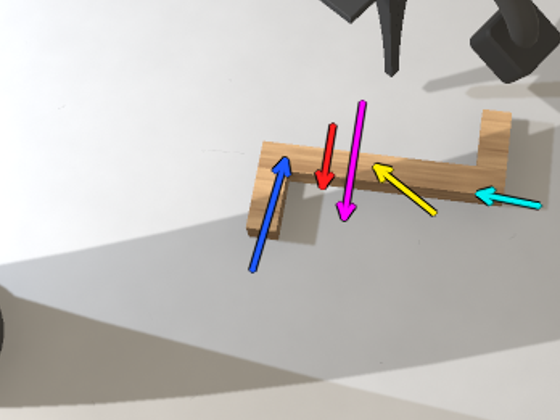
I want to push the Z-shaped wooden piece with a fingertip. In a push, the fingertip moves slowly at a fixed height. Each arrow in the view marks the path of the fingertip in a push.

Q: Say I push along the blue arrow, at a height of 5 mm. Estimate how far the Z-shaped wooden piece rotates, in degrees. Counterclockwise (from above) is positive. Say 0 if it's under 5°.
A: -26
